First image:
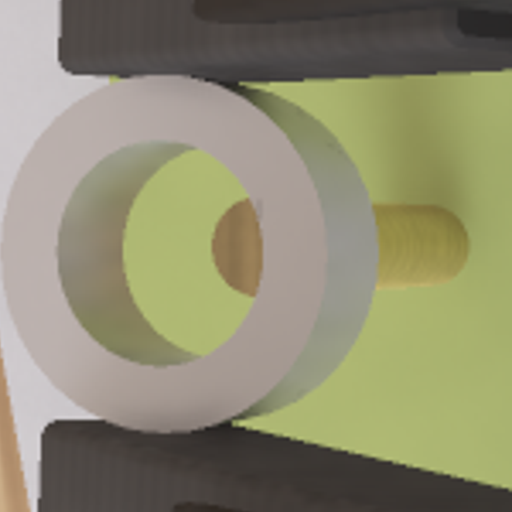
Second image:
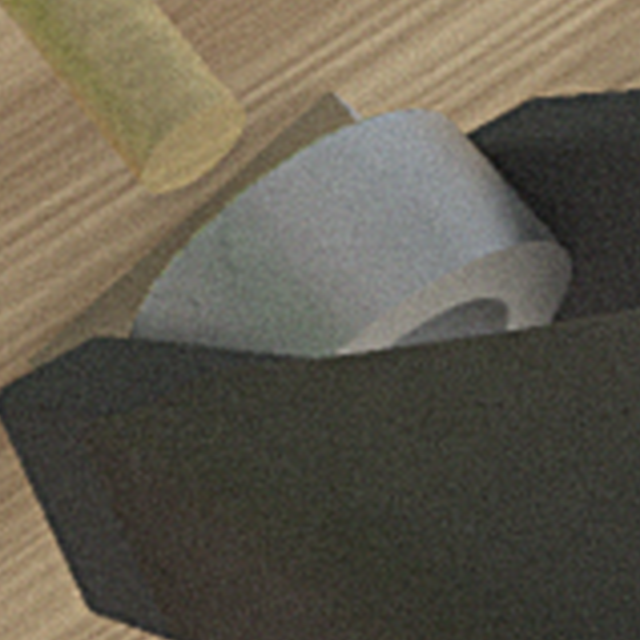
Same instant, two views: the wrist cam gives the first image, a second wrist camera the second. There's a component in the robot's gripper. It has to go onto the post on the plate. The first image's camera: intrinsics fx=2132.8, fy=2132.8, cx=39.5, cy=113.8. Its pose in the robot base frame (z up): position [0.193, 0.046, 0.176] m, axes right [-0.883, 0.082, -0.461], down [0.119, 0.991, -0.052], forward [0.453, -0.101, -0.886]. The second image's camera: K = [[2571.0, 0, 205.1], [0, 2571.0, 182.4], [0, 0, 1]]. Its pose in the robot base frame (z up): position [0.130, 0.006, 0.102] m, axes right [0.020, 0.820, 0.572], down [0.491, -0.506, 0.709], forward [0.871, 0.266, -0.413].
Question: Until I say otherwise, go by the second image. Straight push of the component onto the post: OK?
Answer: Yes. It's lined up and straight, so guide it straight on.
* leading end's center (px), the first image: (219, 251)
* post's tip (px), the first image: (258, 246)
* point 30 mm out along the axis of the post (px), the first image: (47, 248)
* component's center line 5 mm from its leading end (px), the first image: (186, 252)
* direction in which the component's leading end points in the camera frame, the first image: [0.46, 0.05, 0.89]
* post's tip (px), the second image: (193, 148)
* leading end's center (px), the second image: (291, 253)
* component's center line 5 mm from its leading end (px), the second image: (351, 326)
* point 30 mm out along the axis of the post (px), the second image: (559, 599)
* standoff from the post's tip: 8.2 mm
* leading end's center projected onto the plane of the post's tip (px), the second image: (198, 139)
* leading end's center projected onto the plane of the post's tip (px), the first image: (267, 250)
